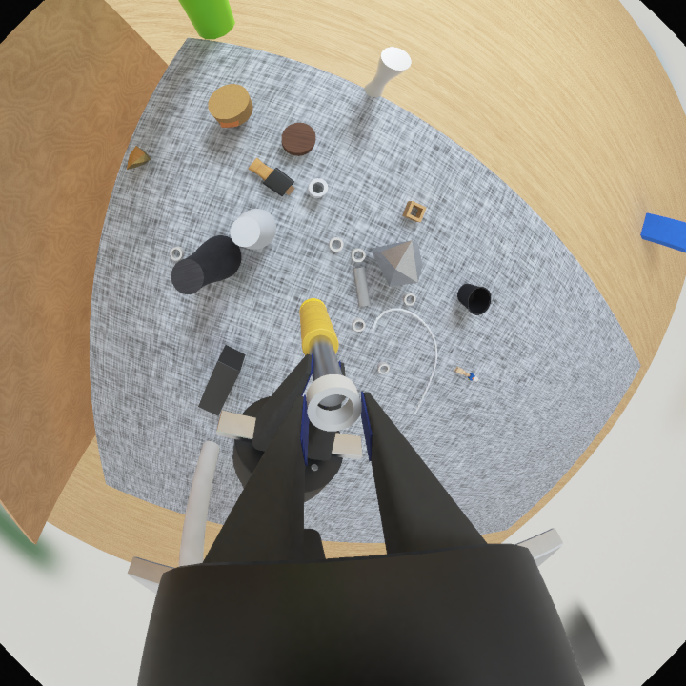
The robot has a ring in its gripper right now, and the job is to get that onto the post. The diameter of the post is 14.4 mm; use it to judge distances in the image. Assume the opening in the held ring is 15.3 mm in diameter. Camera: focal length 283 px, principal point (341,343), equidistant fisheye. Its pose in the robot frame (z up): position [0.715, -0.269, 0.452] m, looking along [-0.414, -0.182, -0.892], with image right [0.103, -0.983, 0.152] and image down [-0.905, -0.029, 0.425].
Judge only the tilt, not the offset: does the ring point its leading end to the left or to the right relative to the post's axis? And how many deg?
0°

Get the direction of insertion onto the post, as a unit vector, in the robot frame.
[-0.04, 0.00, -1.00]

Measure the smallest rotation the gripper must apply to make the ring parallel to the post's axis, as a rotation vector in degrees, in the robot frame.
[0, 0, 0]

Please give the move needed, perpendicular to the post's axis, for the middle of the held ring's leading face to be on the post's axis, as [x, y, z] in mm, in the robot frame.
[0.0, 0.0, 0.0]

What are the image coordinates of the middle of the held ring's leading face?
(331,396)

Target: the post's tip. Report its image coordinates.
(331,393)

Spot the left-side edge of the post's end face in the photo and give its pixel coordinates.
(315,396)

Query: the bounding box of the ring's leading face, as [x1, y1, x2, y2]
[306, 374, 356, 416]

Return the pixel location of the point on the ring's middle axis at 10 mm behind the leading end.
(334,409)

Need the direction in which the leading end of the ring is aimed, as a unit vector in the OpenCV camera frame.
[-0.16, -0.39, 0.91]

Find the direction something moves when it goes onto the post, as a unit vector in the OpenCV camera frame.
[-0.16, -0.39, 0.91]

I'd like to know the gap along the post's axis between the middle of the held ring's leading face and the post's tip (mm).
2 mm

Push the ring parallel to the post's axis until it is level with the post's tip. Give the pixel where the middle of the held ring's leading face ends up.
(331,393)

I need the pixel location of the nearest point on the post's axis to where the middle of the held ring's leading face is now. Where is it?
(331,396)
